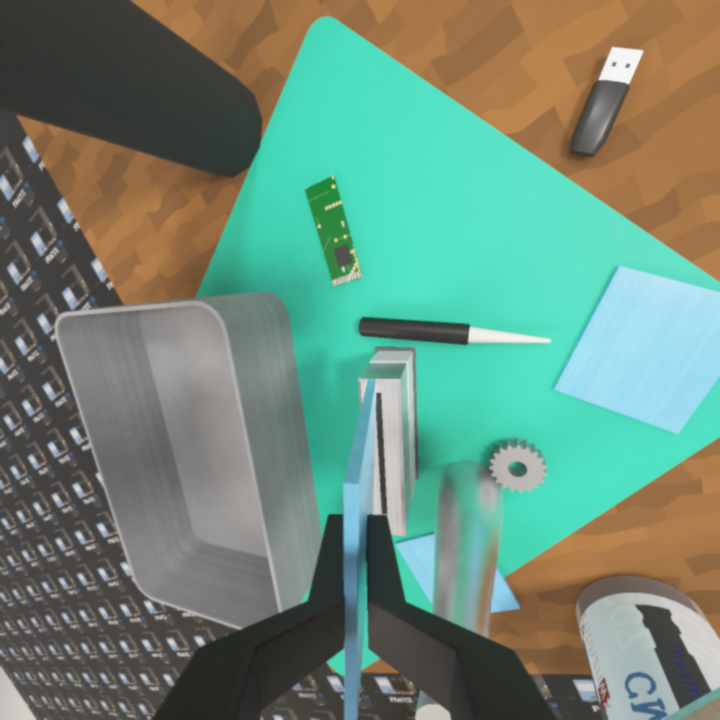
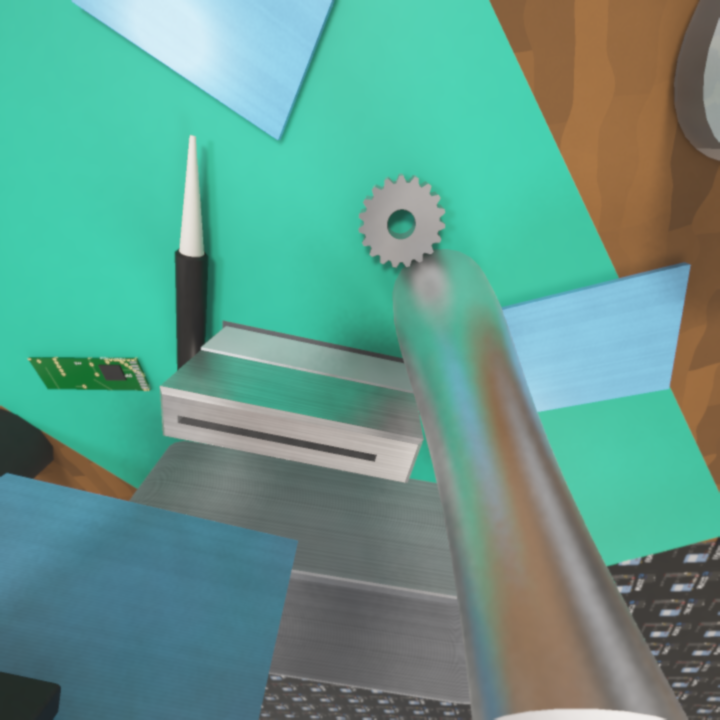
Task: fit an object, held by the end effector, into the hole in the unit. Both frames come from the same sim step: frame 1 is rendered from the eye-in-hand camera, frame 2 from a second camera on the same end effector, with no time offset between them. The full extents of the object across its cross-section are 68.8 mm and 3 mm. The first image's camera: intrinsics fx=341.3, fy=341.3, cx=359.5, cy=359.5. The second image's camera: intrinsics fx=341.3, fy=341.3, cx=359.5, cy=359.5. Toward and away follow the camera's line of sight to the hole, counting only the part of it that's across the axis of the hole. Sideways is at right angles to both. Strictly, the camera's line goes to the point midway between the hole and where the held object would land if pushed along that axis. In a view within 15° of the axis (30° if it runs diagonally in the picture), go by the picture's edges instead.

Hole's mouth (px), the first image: [381, 456]
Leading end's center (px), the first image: [370, 462]
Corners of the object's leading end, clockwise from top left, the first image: [367, 378], [376, 379], [372, 534], [365, 534]
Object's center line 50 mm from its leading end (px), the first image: [356, 574]
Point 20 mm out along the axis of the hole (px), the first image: [373, 479]
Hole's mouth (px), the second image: [277, 439]
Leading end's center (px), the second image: [157, 512]
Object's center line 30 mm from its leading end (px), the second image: [47, 654]
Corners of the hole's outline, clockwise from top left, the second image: [177, 415], [377, 454], [374, 461], [177, 423]
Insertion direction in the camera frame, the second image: [0.05, -0.44, 0.90]
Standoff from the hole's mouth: 37 mm
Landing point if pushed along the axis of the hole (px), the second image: [221, 420]
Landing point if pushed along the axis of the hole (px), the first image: [386, 421]

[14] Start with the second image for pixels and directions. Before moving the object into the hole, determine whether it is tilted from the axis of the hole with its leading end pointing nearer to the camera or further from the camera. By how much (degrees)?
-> Further, 7.7 deg

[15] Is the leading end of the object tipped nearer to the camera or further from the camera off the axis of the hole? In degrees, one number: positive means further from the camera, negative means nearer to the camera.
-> 7.7

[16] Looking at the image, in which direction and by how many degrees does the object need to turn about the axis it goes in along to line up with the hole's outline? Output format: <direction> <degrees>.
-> counterclockwise 4.3

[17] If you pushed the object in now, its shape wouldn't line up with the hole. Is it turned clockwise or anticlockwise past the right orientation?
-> It's turned clockwise past it.

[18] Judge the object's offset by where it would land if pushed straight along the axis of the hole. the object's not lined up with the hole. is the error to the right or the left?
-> to the left

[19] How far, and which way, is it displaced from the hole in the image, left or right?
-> 20 mm left
